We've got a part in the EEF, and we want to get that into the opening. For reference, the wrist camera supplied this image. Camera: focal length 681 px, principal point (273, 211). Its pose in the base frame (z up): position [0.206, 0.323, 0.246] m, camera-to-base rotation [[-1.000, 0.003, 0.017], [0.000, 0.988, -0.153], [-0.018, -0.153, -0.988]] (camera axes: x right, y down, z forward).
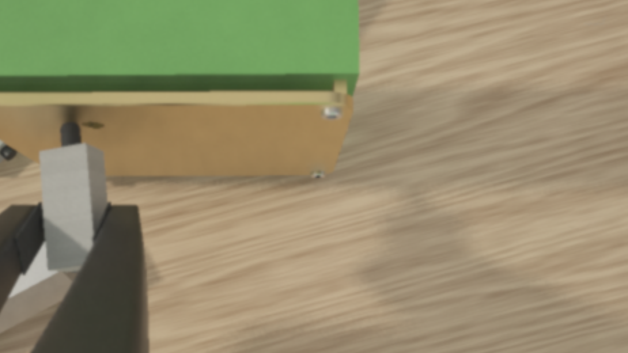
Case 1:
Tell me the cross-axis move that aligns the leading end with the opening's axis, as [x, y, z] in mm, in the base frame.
[-5.5, 0.0, -1.9]

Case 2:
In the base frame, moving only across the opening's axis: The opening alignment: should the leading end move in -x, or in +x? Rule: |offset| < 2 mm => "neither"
-x

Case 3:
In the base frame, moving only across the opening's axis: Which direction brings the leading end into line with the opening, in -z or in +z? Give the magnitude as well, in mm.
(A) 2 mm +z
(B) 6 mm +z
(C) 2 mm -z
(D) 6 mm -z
C

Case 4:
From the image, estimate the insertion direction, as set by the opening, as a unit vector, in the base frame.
[0.00, -1.00, 0.00]

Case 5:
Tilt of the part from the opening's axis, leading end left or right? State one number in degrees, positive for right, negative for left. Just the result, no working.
-7

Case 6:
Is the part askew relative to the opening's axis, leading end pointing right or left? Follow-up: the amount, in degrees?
7 deg left

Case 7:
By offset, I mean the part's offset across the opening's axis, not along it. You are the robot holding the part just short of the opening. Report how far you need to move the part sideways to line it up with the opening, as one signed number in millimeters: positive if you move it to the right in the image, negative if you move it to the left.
+6 mm

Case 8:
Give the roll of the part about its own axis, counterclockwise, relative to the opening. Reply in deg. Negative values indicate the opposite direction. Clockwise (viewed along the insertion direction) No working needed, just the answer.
11

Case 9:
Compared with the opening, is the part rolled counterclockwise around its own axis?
Yes

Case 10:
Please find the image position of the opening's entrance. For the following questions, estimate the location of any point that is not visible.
(93, 124)

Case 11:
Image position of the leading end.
(69, 124)

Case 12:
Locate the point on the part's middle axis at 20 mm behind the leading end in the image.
(75, 199)

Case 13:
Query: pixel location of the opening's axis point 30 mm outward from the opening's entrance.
(88, 238)

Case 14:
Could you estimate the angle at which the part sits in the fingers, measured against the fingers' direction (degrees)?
54

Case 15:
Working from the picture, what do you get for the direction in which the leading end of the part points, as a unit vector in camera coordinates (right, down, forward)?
[-0.12, -0.98, 0.15]

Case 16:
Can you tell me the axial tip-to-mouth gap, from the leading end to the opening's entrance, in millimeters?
0

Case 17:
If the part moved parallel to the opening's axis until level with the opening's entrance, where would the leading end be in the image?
(70, 123)

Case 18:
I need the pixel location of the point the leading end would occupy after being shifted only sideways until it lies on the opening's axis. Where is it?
(93, 126)
